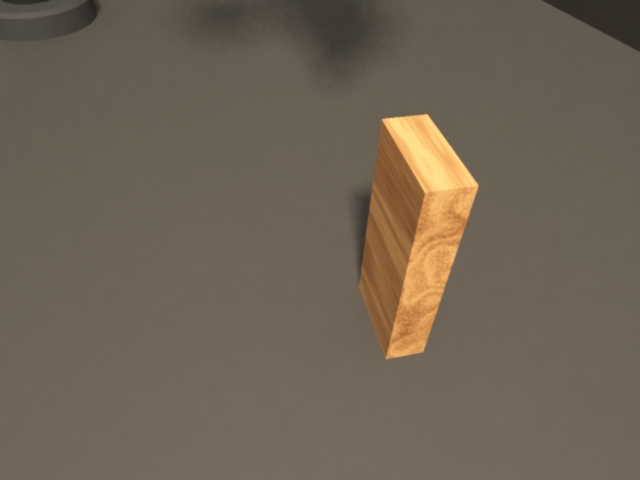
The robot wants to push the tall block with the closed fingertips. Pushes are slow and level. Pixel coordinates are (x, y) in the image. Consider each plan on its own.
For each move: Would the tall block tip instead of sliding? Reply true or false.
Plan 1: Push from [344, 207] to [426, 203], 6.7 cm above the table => true
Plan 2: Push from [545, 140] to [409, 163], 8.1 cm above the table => true
